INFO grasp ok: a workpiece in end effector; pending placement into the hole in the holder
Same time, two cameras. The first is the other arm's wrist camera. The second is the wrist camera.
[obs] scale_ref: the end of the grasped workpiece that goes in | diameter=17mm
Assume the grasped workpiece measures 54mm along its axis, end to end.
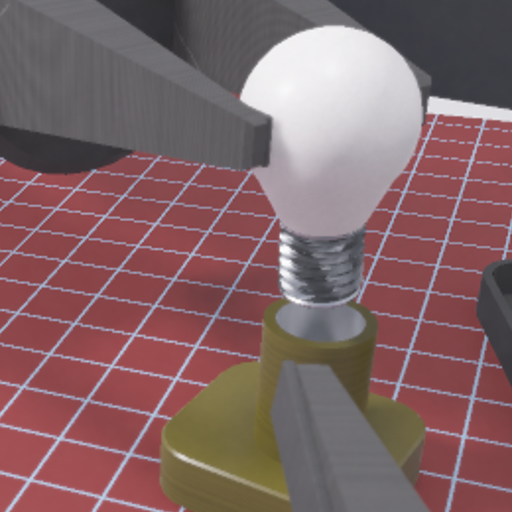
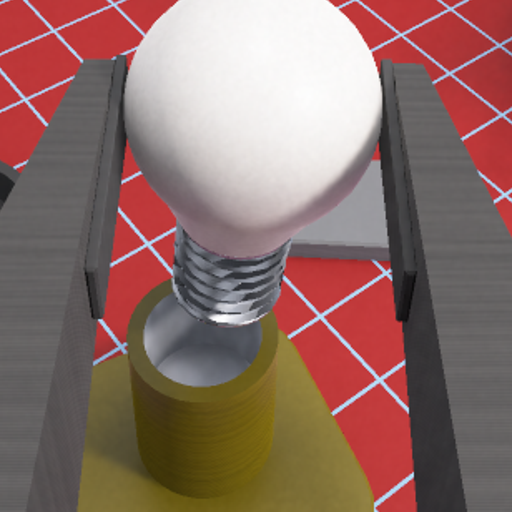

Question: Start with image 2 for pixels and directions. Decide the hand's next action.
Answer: Swing the workpiece's upper end 5° left, pivoting on its bottom. Shift the workpiece 3.6 mm left and 2.3 mm closer to the camera. Then guide it straight in.
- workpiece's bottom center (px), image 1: (319, 288)
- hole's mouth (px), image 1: (320, 319)
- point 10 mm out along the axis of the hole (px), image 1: (324, 277)
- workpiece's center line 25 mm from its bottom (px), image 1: (324, 178)
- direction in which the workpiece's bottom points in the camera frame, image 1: [0.11, 0.81, 0.58]
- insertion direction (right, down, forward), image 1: [0.04, 0.85, 0.52]
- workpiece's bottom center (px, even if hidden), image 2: (225, 284)
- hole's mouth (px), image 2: (202, 333)
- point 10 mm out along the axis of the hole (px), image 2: (202, 295)
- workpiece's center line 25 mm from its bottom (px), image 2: (243, 171)
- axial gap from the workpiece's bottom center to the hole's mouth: 9.6 mm
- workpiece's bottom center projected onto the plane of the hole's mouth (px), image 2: (225, 320)
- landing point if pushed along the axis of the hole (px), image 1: (315, 329)
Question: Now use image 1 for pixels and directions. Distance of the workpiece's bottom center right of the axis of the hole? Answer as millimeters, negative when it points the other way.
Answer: -0.9
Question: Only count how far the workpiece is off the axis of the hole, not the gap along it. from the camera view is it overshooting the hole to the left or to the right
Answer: to the left
